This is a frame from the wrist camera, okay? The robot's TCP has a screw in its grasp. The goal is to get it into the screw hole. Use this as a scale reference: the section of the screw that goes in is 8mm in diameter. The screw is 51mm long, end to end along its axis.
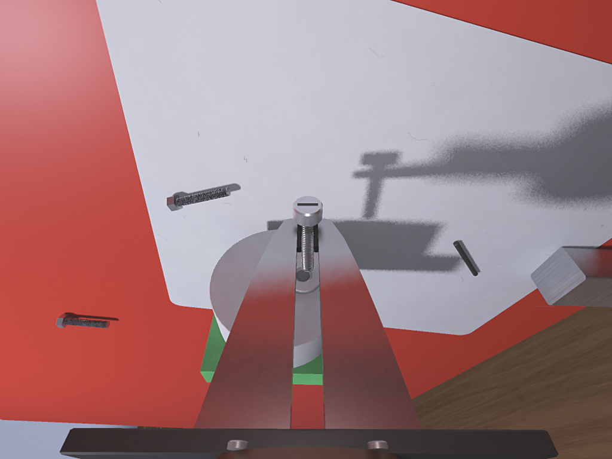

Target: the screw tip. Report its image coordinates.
(307, 267)
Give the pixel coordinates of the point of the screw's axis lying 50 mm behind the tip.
(307, 206)
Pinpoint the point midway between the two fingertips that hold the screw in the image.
(307, 221)
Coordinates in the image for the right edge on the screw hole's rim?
(310, 275)
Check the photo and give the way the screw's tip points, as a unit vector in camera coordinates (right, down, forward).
[0.00, 0.70, 0.71]
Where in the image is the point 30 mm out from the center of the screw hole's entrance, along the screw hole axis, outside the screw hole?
(305, 242)
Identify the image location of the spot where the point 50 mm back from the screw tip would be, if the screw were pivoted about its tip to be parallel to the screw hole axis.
(314, 207)
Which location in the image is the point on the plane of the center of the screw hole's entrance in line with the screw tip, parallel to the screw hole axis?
(307, 269)
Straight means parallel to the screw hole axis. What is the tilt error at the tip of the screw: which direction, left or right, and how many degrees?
Right, 4°
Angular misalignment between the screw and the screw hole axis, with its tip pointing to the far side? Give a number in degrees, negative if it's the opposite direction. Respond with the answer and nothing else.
-1
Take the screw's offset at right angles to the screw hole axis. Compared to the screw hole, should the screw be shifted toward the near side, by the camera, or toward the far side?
Toward the near side, 4.2 mm.
